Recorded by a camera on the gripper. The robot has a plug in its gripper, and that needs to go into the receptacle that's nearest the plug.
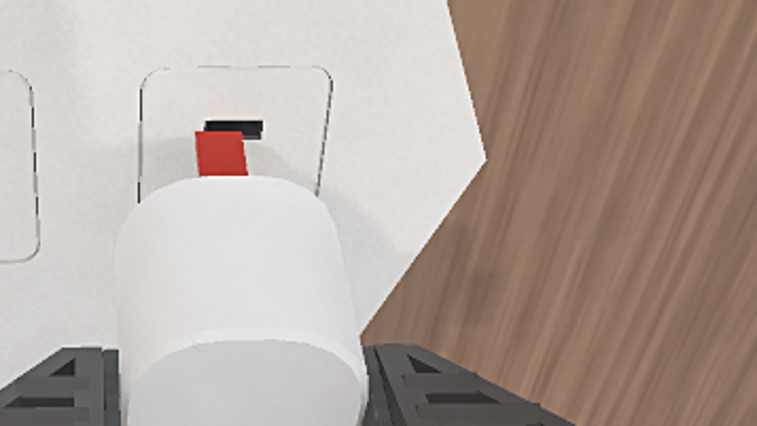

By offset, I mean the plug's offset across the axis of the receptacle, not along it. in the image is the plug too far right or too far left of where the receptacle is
too far left

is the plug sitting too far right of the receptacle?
no

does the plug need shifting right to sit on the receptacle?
yes

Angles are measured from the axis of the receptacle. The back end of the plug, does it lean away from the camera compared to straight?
Yes

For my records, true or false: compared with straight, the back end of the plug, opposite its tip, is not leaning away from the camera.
False

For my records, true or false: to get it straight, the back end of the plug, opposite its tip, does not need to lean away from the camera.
True
